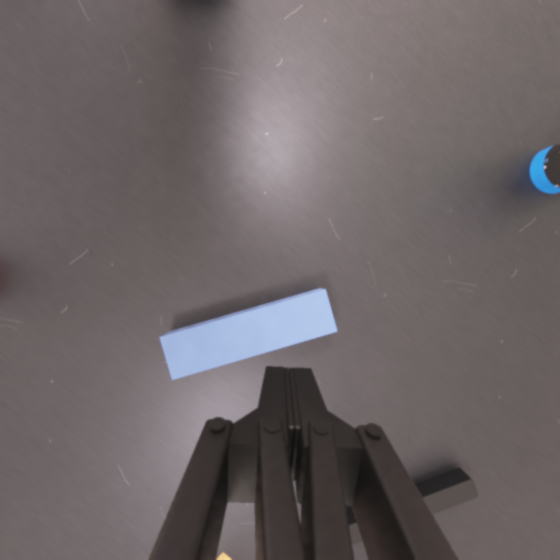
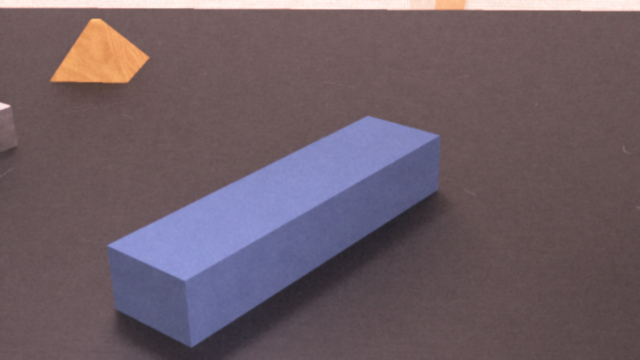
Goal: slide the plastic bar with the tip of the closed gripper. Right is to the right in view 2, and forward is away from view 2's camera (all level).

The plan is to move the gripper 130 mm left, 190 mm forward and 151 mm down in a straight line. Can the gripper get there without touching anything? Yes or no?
Yes
